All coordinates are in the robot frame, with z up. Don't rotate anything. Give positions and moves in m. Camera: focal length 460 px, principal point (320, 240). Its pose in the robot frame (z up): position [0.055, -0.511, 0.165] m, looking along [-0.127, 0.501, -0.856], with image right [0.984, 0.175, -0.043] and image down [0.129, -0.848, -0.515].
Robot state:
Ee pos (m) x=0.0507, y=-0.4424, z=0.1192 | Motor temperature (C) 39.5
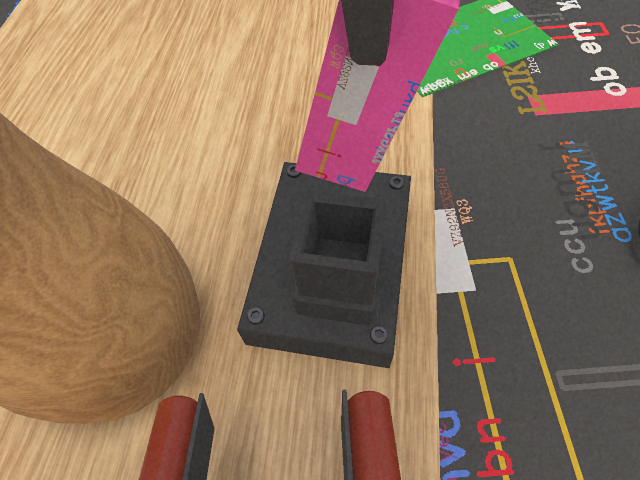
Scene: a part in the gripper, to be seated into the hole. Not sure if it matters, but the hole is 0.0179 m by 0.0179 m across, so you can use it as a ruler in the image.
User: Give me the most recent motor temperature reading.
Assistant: 39.5 C
